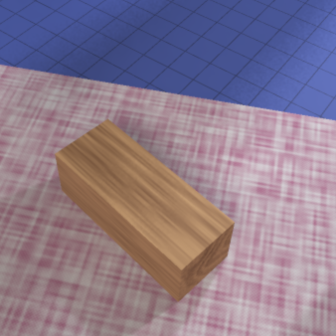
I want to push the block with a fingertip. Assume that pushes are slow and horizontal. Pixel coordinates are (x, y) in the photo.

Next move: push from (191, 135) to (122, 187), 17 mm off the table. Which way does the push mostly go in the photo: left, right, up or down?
left

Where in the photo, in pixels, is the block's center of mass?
(140, 205)

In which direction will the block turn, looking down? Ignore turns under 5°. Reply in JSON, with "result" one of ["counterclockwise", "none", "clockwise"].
{"result": "counterclockwise"}
